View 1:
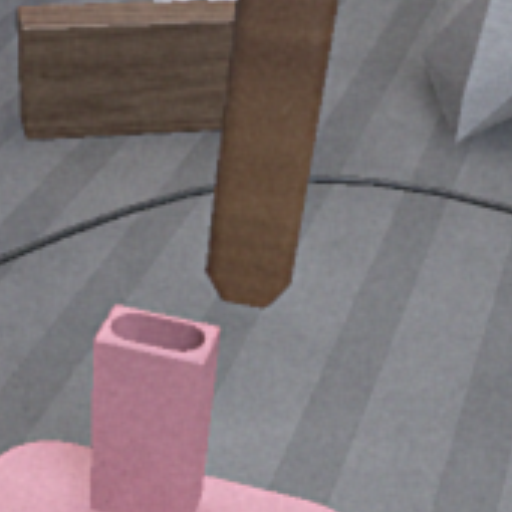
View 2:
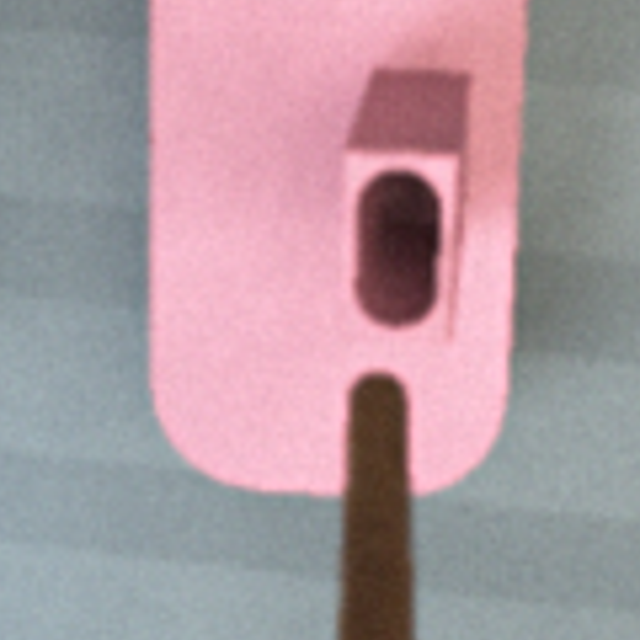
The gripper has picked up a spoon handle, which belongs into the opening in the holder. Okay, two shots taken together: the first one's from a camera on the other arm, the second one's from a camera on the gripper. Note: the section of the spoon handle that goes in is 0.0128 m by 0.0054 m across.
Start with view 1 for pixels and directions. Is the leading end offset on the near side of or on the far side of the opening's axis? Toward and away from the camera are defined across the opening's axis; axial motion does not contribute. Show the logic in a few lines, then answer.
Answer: View 1: leading end at (244, 299), opening at (157, 332)
View 2: leading end at (378, 423), opening at (397, 249)
Let g be the gap along the axis, d the offset away from view 1's camera, and s the offset to the right in view 1
s ≈ 12.7 mm
In view 1 it looks 5.5 mm out along the axis: 0.82 g + 0.57 d - 0.02 s = 5.5
In view 2 it looks 1.5 mm across the axis (right is positive): 0.93 d + 0.37 s = 1.5
Solving: g = 9.4 mm, d = -3.4 mm
=> Near side
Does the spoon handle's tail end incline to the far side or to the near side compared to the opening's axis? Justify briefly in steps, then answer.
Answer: Leading end at (244, 299)
30 mm back along its center line: (272, 99)
If it were straight, that would be at (269, 105)
The difference has a component of 6.3 px to the far side
At about 3.27 px/mm, that's 6.3 / 3.27 = 1.9 mm
Its tail end leans asin(1.9 / 30) = 4° that way, so its leading end points to the near side
=> Far side
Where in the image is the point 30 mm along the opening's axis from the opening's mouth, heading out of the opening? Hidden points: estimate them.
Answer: (169, 153)
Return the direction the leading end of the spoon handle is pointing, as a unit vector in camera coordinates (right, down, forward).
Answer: [-0.05, 0.77, 0.64]
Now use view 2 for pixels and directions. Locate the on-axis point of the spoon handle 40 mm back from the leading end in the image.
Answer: (377, 627)
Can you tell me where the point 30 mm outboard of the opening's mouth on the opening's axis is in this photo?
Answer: (374, 359)
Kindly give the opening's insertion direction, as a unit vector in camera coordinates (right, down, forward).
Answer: [0.06, -0.43, 0.90]
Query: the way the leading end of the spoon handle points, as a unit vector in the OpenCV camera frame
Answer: [-0.01, -0.43, 0.90]
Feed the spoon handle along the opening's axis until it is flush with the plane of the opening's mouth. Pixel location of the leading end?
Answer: (385, 386)
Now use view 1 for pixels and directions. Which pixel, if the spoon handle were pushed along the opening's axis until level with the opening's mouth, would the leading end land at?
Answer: (238, 352)
